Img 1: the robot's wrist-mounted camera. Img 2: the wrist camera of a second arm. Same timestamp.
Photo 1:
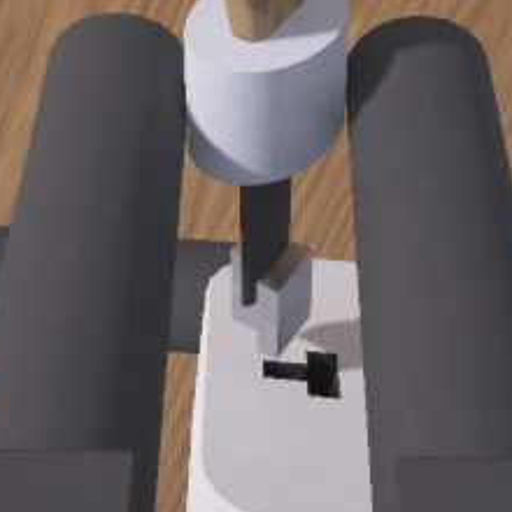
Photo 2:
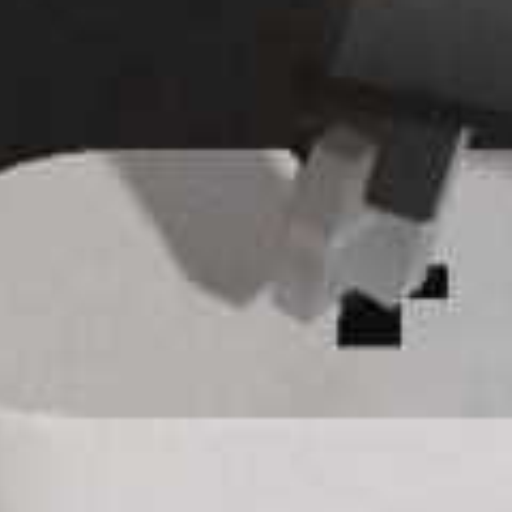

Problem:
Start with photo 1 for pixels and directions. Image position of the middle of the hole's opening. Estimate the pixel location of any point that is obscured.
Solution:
[300, 372]
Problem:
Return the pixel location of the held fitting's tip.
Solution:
[265, 326]
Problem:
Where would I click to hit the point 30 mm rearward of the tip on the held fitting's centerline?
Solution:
[267, 82]
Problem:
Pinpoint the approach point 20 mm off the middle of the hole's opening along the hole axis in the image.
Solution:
[324, 189]
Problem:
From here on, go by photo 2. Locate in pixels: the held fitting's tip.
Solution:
[324, 286]
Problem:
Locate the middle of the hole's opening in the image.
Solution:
[369, 305]
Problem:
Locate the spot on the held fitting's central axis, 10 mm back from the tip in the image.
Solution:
[376, 109]
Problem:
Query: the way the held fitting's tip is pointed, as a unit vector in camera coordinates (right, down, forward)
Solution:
[-0.21, 0.82, 0.53]
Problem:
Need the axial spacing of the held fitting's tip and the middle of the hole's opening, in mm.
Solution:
3 mm
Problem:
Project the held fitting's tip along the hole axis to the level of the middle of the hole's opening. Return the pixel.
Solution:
[325, 349]
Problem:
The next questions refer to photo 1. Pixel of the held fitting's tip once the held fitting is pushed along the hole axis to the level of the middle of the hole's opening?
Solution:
[261, 356]
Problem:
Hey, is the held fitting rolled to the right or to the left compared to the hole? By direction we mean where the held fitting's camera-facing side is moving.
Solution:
left
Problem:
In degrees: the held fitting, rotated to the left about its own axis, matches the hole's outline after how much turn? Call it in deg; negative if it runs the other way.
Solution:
-31
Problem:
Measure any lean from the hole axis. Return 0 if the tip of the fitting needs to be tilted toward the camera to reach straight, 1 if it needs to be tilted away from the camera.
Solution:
0
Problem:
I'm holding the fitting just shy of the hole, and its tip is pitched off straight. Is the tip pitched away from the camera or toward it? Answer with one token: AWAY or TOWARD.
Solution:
AWAY
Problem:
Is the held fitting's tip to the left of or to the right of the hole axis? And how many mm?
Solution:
left, 4 mm
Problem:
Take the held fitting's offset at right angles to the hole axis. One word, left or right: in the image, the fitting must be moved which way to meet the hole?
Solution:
right
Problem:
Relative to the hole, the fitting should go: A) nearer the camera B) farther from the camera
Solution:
A
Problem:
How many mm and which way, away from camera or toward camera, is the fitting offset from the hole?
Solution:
2 mm away from the camera.
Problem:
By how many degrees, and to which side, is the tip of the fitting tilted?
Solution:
4° to the right
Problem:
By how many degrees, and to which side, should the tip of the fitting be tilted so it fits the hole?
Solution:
4° to the left
